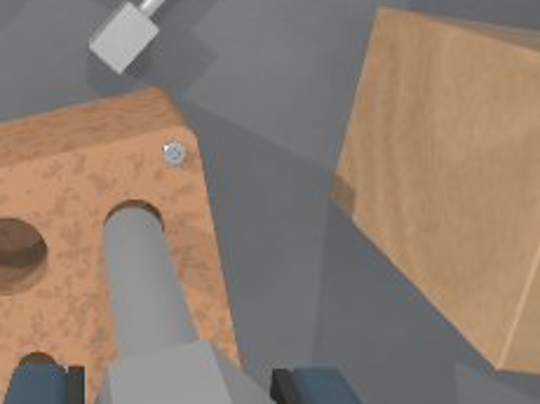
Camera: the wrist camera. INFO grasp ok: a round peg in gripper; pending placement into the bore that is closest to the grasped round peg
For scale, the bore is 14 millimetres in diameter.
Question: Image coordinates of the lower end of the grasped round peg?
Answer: (132, 236)

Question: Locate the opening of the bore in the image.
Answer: (133, 228)

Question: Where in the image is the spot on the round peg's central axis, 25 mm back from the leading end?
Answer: (143, 282)

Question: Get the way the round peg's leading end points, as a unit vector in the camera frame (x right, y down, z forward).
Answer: [-0.04, -0.32, 0.95]

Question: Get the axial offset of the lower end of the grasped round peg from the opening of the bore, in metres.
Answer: 0.005

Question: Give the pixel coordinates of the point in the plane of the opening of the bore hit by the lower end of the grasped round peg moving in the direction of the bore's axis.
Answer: (130, 228)
